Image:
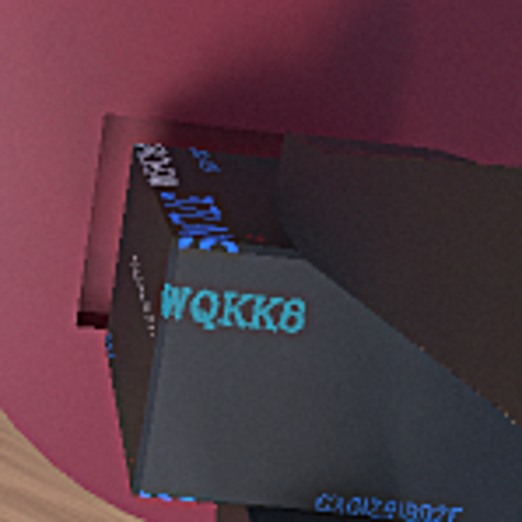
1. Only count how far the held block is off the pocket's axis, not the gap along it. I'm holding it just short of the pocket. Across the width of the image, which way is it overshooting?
To the right.
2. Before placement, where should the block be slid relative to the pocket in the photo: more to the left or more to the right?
It should be slid more to the left.
